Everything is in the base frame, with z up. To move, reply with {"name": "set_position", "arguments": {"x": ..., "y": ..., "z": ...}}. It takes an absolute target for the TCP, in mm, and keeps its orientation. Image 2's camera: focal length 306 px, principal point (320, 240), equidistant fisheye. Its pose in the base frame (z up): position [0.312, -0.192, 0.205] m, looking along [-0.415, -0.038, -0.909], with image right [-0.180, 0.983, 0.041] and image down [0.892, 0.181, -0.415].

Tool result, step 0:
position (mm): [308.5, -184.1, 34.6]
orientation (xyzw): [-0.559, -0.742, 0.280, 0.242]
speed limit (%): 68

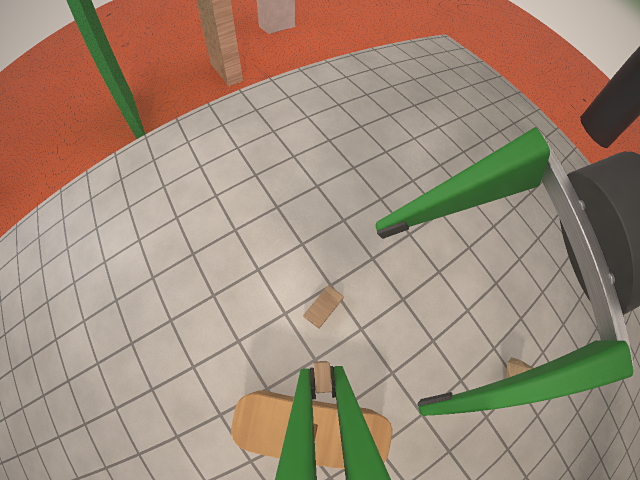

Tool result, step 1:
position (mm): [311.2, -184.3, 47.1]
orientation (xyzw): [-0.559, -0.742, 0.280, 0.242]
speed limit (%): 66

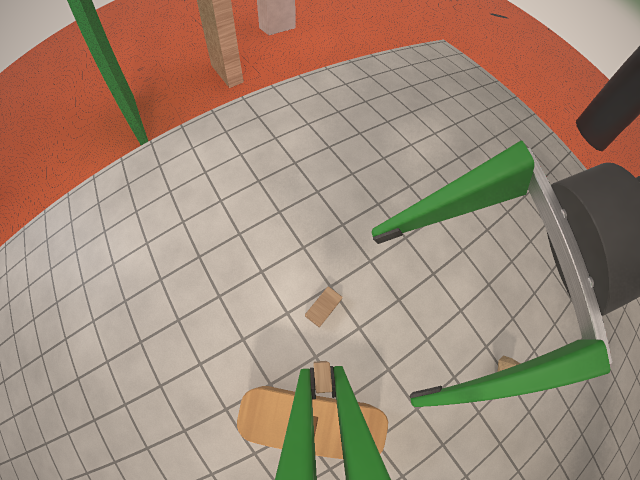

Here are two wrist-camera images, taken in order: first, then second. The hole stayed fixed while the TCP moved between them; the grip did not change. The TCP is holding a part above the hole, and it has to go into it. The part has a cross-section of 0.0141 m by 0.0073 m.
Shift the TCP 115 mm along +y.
{"name": "set_position", "arguments": {"x": 311.2, "y": -69.3, "z": 47.1}}
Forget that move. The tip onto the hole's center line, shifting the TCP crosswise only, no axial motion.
{"name": "set_position", "arguments": {"x": 346.2, "y": -183.8, "z": 47.1}}
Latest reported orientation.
[-0.559, -0.742, 0.280, 0.242]
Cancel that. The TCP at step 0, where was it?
[308.5, -184.1, 34.6]
